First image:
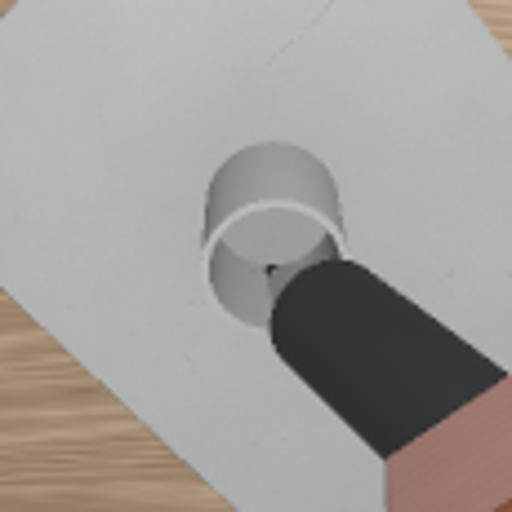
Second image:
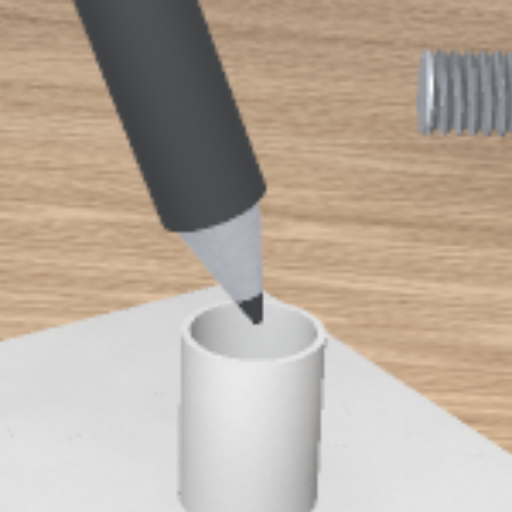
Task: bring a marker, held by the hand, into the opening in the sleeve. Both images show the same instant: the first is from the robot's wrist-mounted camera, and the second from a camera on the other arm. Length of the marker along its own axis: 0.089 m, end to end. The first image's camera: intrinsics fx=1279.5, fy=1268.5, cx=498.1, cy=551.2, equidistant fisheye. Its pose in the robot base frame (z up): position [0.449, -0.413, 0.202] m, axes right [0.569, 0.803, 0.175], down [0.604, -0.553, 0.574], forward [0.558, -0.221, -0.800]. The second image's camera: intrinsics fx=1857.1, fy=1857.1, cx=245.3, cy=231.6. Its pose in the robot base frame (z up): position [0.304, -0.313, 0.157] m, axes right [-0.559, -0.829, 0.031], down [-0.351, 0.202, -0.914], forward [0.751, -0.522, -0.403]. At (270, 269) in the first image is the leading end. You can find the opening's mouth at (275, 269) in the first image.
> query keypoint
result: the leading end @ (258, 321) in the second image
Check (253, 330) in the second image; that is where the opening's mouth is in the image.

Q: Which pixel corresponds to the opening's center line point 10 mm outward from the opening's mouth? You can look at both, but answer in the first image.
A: (277, 297)
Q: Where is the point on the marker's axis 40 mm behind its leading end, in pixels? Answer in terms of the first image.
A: (400, 379)
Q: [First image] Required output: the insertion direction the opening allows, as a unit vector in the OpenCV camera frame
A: [-0.17, -0.57, 0.80]
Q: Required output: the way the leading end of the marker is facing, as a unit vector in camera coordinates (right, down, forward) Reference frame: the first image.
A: [-0.51, -0.50, 0.70]
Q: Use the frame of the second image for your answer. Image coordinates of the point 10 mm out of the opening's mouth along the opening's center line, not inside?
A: (255, 269)
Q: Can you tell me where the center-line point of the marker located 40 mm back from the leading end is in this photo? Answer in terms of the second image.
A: (165, 77)
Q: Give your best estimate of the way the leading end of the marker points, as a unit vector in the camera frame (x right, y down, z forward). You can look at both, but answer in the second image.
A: [0.33, 0.87, 0.38]
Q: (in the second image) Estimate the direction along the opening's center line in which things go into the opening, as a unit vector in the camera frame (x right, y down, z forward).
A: [-0.03, 0.91, 0.40]
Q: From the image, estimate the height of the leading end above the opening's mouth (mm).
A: 2.1 mm
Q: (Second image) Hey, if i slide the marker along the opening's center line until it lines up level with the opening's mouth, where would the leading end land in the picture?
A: (258, 334)
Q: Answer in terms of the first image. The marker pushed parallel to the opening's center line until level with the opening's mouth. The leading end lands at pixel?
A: (270, 263)
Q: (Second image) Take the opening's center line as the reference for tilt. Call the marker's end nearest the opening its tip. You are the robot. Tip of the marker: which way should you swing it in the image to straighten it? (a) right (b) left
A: b
